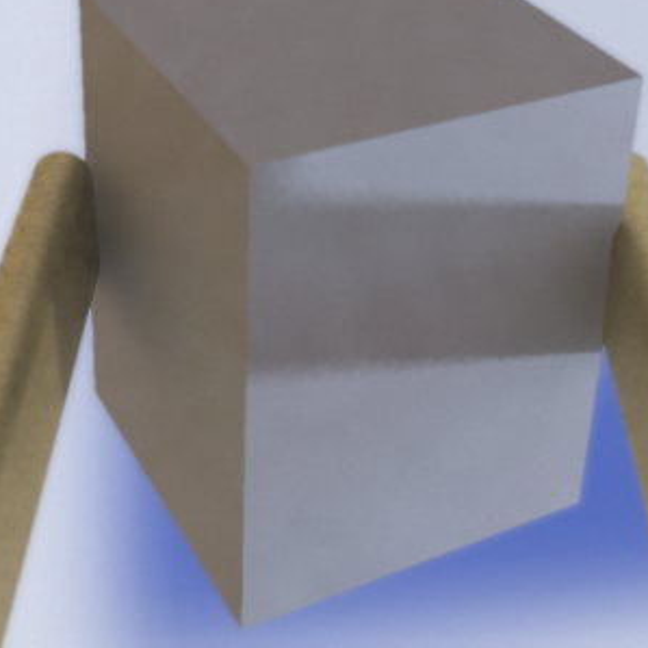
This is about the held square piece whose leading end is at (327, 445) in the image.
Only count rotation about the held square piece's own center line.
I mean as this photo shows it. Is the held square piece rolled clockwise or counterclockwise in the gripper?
Counterclockwise
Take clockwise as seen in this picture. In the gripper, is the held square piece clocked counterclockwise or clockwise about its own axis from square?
Counterclockwise
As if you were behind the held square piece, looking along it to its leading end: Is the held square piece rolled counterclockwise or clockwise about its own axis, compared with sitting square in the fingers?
Counterclockwise
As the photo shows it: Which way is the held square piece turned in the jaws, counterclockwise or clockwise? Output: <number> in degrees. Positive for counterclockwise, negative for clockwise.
29
